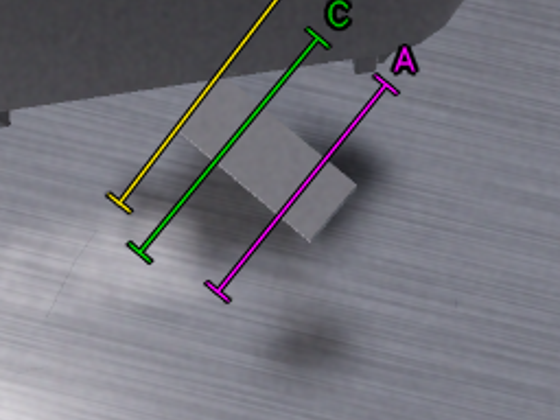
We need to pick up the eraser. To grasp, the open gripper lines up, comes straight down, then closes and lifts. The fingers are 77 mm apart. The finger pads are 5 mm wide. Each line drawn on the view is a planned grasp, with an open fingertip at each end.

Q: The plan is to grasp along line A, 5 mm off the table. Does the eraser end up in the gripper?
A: Yes
